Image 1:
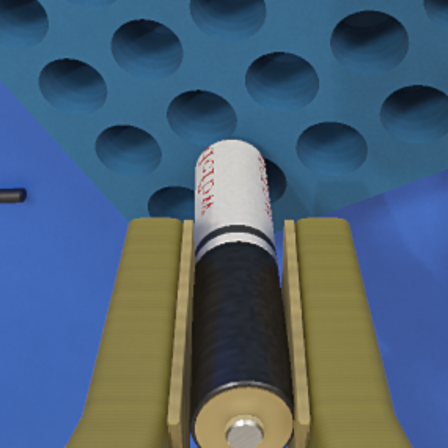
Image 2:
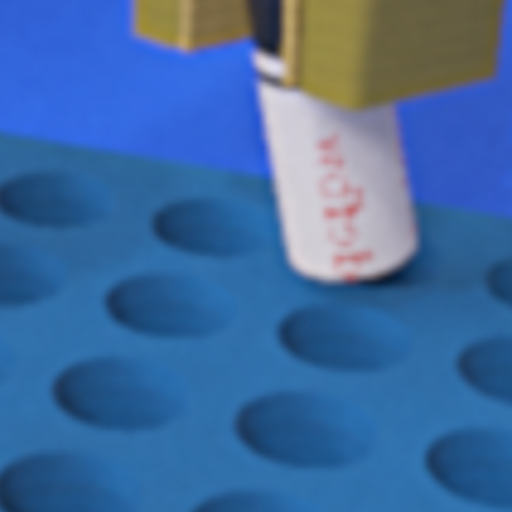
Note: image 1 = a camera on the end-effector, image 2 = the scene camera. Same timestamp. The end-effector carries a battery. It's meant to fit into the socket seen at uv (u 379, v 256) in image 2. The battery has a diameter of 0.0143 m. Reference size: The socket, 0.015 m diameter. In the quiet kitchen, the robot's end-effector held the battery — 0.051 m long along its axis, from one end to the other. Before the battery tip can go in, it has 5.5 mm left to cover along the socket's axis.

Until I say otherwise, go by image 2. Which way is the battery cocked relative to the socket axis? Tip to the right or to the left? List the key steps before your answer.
Tip at (353, 249)
10 mm back along its center line: (339, 170)
If it were straight, that would be at (359, 169)
The difference has a component of 19.2 px to the left
At about 9.06 px/mm, that's 19.2 / 9.06 = 2.1 mm
Its back end leans asin(2.1 / 10) = 12° that way, so its tip points to the right
=> right

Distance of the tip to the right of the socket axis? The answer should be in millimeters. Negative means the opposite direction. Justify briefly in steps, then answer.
Tip at (353, 249), socket at (379, 256)
Gap along the axis ≈ 5.5 mm
Pushed straight in, it lands at (350, 292)
Its miss has a component of 25.9 px to the left
Scale that way ≈ 8.8 px/mm
Offset = 25.9 / 8.8 = 2.9 mm
=> -2.9

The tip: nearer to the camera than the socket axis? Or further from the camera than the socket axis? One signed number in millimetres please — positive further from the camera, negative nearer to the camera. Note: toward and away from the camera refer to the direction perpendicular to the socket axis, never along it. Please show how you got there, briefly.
Image 2: tip at (353, 249), socket at (379, 256)
Image 1: tip at (230, 168), socket at (252, 181)
Let g be the gap along the axis, d the offset away from image 2's camera, and s the offset to the right in image 2
s ≈ -2.9 mm
In image 2 it looks 0.4 mm out along the axis: 0.88 g + 0.47 d = 0.4
In image 1 it looks -4.8 mm across the axis (right is positive): 0.72 d - 0.69 s = -4.8
Solving: g = 5.5 mm, d = -9.4 mm
=> -9.4
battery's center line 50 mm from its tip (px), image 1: (244, 426)
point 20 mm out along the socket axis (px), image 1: (243, 266)
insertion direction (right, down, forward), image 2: [-0.01, 0.95, 0.32]
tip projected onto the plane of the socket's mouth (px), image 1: (233, 148)

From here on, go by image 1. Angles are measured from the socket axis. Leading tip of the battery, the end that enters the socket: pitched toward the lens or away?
Away

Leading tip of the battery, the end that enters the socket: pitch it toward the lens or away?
Toward the lens
